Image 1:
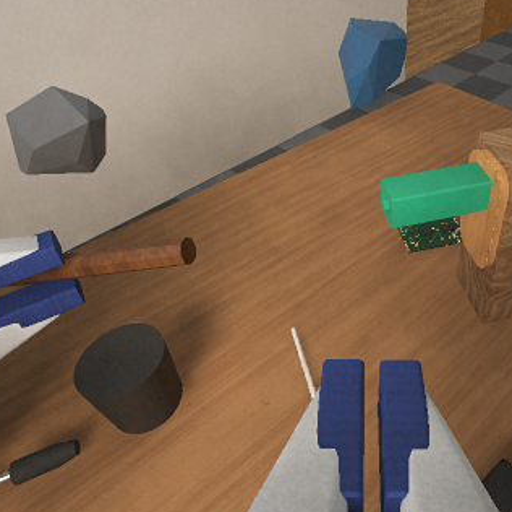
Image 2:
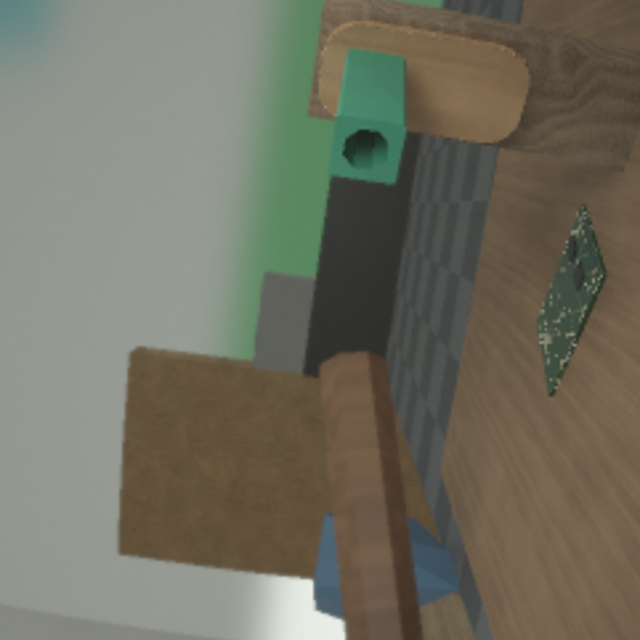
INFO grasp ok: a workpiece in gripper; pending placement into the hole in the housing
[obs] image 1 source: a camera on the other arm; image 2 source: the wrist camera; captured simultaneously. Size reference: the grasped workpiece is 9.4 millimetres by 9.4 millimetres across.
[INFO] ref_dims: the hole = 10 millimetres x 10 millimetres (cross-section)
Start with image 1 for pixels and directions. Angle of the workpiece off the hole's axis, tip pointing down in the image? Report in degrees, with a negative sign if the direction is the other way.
3

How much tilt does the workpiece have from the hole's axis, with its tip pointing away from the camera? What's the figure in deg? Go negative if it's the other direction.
-19

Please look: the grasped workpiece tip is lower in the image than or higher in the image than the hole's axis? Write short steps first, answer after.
Tip at (188, 250), hole at (386, 203)
Gap along the axis ≈ 75.7 mm
Pushed straight in, it lands at (389, 211)
Its miss has a component of 8.4 px down in the image
Scale that way ≈ 2.53 px/mm
Offset = 8.4 / 2.53 = 3.3 mm
Final answer: lower

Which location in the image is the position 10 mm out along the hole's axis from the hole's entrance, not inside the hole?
(362, 208)

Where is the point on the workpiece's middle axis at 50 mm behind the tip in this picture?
(66, 266)

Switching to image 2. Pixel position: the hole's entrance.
(366, 150)

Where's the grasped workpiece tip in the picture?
(353, 369)

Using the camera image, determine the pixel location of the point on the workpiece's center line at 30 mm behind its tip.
(376, 575)

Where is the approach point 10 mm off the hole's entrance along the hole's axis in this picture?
(364, 172)

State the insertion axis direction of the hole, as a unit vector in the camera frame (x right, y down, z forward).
[0.00, -0.71, 0.70]

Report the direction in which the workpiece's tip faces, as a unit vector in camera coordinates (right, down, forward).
[-0.12, -0.89, 0.44]

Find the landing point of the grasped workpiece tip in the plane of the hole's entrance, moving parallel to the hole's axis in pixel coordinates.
(370, 130)
